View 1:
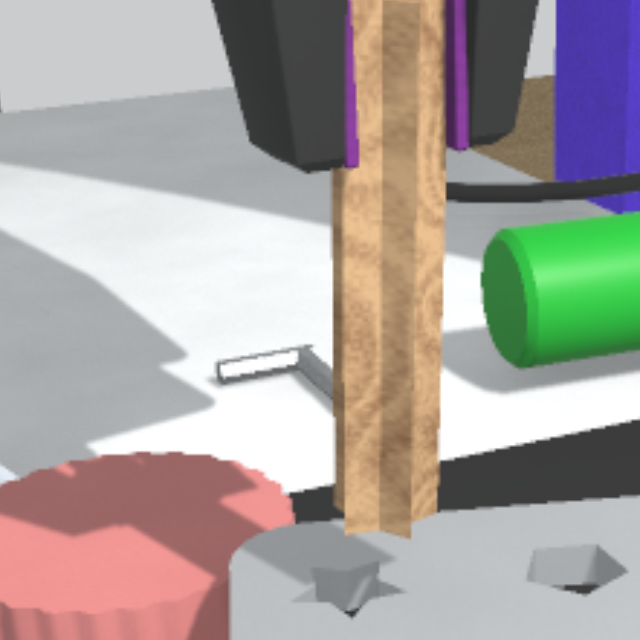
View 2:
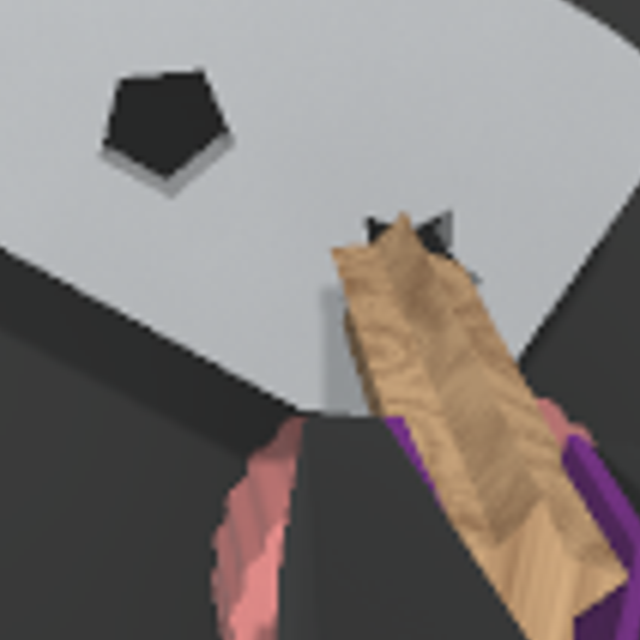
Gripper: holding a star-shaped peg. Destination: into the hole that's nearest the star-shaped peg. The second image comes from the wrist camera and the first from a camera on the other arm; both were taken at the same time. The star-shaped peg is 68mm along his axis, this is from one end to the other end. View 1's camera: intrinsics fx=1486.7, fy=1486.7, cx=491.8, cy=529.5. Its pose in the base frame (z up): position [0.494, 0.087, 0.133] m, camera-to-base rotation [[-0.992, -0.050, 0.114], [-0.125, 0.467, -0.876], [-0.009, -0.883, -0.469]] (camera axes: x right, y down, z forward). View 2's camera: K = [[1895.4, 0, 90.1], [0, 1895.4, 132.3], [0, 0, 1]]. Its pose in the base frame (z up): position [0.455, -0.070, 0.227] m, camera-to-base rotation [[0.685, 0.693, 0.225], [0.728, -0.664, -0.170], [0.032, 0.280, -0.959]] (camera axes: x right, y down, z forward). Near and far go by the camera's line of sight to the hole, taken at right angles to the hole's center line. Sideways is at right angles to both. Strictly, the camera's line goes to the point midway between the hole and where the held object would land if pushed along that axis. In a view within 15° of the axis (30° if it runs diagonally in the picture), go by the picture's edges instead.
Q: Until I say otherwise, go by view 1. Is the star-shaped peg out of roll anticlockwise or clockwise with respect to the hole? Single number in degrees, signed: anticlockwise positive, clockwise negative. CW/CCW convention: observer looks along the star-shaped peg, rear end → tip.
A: 23
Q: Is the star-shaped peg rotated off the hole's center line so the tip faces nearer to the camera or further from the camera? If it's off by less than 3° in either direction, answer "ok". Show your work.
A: If it were straight, the star-shaped peg would be seen about 63° from end-on
It's seen about 63° from end-on
Its rear end leans 63 - 63 = 0°
Final answer: ok
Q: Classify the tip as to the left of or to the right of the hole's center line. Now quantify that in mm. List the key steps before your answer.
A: Tip at x=383, y=517, hole at x=347, y=587
Gap along the axis ≈ 11.0 mm
Pushed straight in, it lands at x=387, y=586
Its miss has a component of 39.2 px to the right
Scale that way ≈ 7.13 px/mm
Offset = 39.2 / 7.13 = 5.5 mm
Final answer: 5.5 mm right
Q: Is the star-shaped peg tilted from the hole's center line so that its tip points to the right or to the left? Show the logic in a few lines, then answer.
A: Tip at x=383, y=517
50 mm back along its center line: x=386, y=151
If it were straight, that would be at x=365, y=152
The difference has a component of 20.8 px to the right
At about 8.22 px/mm, that's 20.8 / 8.22 = 2.5 mm
Its rear end leans asin(2.5 / 50) = 3° that way, so its tip points to the left
Final answer: left
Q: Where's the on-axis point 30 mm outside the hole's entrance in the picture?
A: x=335, y=389
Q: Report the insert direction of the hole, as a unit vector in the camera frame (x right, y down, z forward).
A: [0.01, 0.88, 0.47]
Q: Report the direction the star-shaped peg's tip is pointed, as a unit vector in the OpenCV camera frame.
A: [-0.04, 0.89, 0.46]
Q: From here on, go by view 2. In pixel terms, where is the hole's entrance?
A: x=412, y=269
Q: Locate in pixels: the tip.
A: x=392, y=276
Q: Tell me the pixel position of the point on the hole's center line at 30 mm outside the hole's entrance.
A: x=472, y=377
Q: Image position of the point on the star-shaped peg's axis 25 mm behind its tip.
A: x=429, y=365
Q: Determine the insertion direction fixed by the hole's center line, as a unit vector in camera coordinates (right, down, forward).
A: [-0.03, -0.28, 0.96]
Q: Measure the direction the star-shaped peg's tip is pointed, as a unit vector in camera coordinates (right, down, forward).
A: [0.02, -0.26, 0.97]
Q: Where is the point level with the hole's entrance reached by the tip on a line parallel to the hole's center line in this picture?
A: x=374, y=241
